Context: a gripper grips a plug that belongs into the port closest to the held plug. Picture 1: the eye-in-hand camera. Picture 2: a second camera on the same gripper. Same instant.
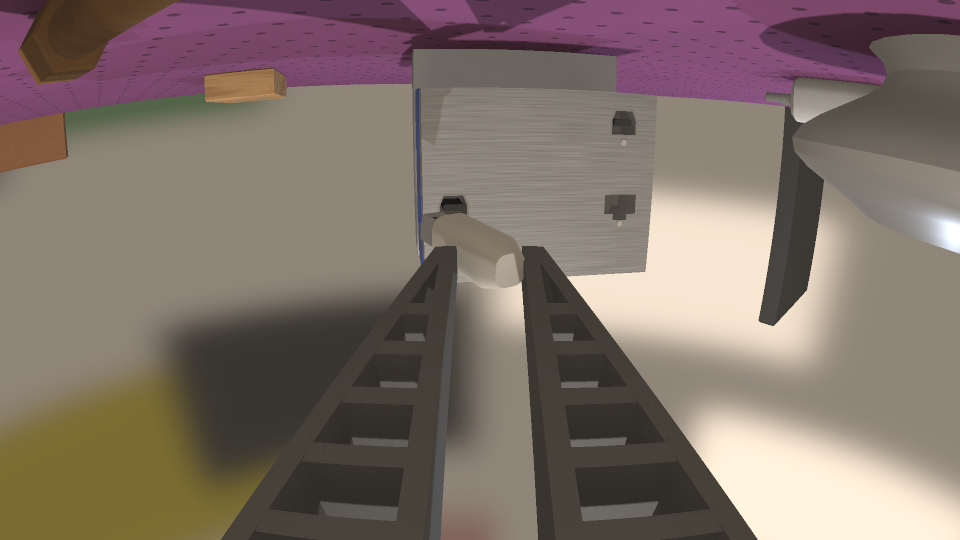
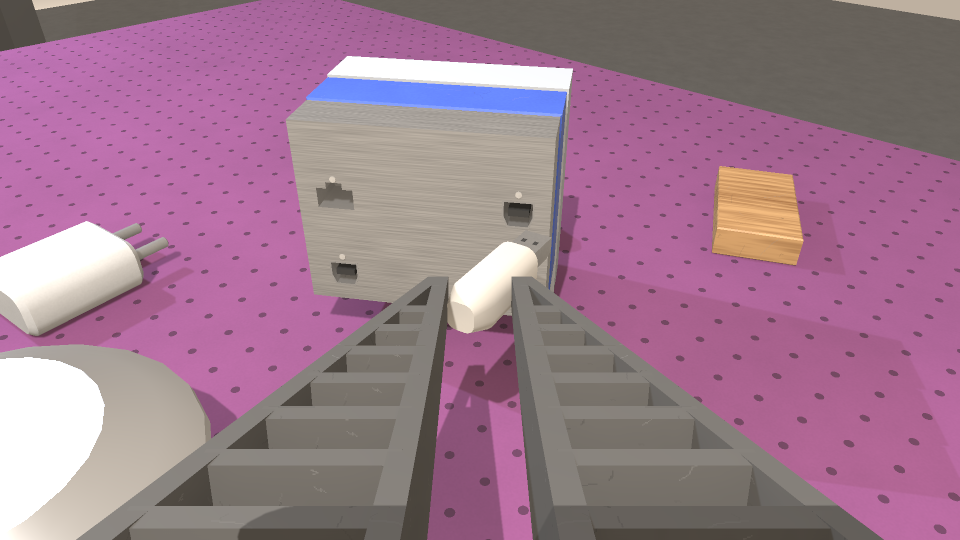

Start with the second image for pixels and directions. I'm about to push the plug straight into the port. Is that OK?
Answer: Not yet. Swing the plug's tail end 21° right, pivoting on its leading end. Move the plug 7.6 mm left and 2.3 mm away from the camera. Then push it straight in.
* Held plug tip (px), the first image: [432, 224]
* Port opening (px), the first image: [453, 208]
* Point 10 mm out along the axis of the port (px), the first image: [457, 214]
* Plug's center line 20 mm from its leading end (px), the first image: [465, 243]
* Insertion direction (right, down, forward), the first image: [-0.17, -0.32, 0.93]
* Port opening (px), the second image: [517, 214]
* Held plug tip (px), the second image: [538, 244]
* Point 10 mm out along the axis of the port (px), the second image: [513, 231]
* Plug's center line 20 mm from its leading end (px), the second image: [503, 276]
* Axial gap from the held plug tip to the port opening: 17.8 mm
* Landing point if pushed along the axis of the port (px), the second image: [544, 214]
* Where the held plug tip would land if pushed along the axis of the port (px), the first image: [429, 212]
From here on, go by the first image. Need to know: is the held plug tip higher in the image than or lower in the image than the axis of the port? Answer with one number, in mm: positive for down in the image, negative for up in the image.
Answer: 1.0
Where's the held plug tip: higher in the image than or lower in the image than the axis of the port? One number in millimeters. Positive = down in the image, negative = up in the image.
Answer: 1.0
